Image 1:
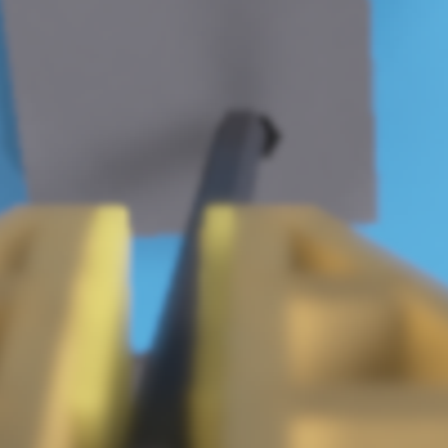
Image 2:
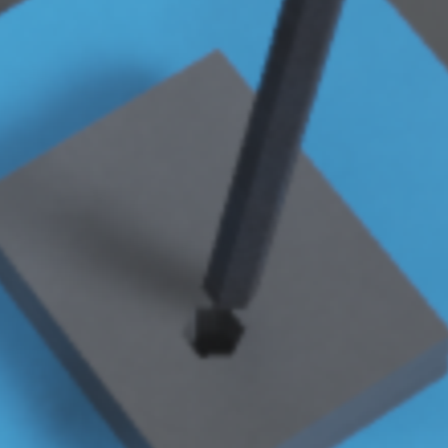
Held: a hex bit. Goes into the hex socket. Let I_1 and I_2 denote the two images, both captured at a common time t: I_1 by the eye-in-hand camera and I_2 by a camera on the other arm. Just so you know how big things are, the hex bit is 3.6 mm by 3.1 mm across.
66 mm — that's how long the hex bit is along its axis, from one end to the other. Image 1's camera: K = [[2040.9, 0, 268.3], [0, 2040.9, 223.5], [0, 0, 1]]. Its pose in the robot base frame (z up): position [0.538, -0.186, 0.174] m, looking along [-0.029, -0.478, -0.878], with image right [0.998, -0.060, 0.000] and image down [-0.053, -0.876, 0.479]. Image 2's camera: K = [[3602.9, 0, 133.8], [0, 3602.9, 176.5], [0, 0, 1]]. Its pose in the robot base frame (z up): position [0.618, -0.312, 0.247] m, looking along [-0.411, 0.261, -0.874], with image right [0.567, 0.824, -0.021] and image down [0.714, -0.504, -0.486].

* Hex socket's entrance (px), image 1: (254, 137)
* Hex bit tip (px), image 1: (240, 129)
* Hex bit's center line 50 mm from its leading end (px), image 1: (183, 360)
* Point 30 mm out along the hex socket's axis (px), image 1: (251, 354)
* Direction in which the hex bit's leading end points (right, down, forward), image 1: [0.04, -0.27, 0.96]
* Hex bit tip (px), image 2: (229, 291)
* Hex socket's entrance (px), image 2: (213, 331)
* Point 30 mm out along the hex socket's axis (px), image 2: (212, 96)
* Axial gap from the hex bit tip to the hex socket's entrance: 2.3 mm
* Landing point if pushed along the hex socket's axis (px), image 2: (228, 307)
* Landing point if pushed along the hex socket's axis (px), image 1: (241, 116)

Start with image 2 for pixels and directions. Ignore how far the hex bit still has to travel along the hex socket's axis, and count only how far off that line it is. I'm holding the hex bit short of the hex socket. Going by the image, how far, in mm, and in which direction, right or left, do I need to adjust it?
1.0 mm, left

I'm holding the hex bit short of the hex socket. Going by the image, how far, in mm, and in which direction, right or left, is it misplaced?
1.0 mm, right

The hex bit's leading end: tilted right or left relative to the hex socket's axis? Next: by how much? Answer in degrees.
Left, 9.6°

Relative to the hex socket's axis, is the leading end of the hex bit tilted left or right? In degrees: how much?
Left, 9.6°

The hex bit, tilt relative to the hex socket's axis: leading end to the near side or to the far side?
Near side

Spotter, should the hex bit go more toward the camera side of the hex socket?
Yes

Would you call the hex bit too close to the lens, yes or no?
No

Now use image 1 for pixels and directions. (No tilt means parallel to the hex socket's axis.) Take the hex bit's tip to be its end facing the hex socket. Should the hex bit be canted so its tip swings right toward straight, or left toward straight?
Left

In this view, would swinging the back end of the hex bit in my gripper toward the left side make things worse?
Yes

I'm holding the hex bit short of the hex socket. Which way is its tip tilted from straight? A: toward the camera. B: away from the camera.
B

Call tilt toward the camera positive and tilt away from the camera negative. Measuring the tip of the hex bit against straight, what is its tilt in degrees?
-12.8°

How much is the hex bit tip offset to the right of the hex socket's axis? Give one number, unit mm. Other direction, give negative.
-1.0

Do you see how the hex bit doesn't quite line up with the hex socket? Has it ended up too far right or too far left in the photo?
It's ended up too far left.
